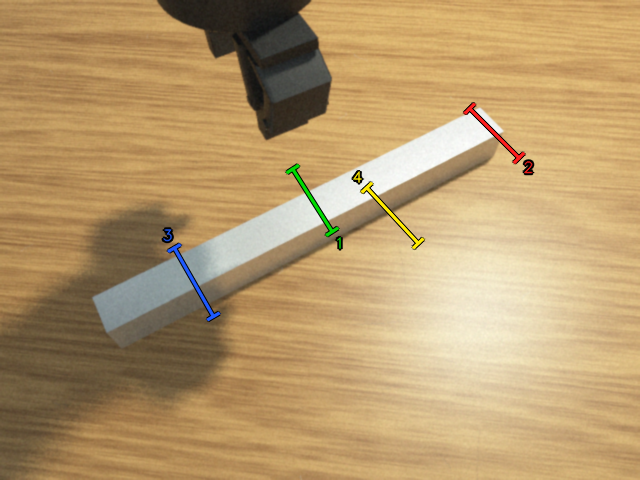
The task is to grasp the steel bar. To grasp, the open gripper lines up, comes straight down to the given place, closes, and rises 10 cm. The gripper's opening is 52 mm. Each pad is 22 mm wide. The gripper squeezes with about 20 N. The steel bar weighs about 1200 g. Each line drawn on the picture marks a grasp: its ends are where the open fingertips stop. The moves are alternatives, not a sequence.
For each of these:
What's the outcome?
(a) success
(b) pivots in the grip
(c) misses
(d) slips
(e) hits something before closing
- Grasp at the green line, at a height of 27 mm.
c
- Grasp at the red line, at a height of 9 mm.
b
